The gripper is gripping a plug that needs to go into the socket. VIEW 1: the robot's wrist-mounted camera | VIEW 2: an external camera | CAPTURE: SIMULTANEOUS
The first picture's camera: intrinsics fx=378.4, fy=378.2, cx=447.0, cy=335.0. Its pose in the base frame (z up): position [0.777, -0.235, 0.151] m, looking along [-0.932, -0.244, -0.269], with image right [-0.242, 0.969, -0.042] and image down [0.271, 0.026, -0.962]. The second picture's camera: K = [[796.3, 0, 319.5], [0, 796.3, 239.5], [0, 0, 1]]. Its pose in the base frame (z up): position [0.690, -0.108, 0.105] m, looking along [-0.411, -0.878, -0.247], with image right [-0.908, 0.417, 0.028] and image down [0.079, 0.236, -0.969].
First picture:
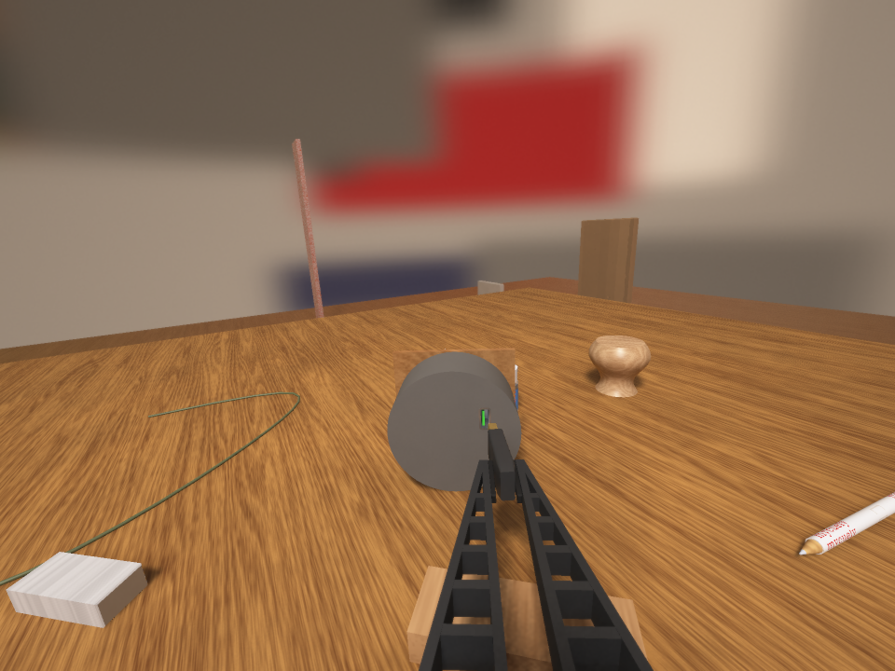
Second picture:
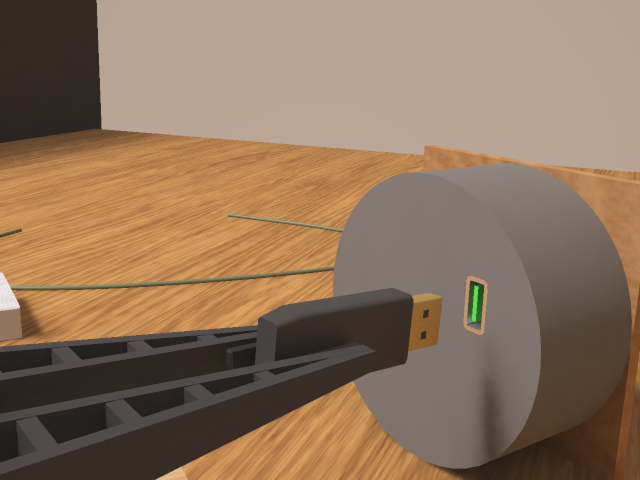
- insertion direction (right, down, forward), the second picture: [0.81, -0.12, 0.57]
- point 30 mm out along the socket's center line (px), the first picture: (487, 446)
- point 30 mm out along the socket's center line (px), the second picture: (387, 326)
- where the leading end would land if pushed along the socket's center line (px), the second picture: (485, 305)
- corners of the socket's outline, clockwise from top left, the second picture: (470, 279), (484, 284), (480, 331), (466, 325)
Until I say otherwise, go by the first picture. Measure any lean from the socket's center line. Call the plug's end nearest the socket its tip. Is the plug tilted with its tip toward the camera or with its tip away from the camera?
It's tilted 3° with its tip away from the camera.
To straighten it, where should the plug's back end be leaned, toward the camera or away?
It should be leaned away from the camera.
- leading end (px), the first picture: (492, 432)
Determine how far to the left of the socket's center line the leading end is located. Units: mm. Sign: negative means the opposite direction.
-3.3
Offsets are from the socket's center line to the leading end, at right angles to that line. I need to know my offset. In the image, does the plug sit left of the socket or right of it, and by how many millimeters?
Right of it, 3.3 mm
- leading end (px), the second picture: (433, 318)
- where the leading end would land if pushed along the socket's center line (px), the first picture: (490, 417)
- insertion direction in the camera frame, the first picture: [0.05, -0.27, 0.96]
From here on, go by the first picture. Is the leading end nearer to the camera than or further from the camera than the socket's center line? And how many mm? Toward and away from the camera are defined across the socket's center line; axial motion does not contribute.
nearer, 0.6 mm
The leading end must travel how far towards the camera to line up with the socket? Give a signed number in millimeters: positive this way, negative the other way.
-0.6
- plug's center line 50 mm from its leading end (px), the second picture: (267, 352)
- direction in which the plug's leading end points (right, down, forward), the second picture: [0.76, -0.07, 0.64]
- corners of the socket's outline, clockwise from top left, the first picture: (480, 409), (489, 409), (489, 428), (481, 428)
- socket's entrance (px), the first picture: (485, 418)
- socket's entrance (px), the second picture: (475, 305)
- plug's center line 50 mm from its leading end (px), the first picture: (507, 485)
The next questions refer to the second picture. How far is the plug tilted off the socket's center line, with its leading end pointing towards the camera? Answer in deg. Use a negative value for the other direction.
-5
